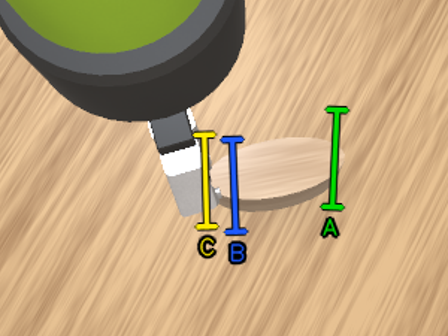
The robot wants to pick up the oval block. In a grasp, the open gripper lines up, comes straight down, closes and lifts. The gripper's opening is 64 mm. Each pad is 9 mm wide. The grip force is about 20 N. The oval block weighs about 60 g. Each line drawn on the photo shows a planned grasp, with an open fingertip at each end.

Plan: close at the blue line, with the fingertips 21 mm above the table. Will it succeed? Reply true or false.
true
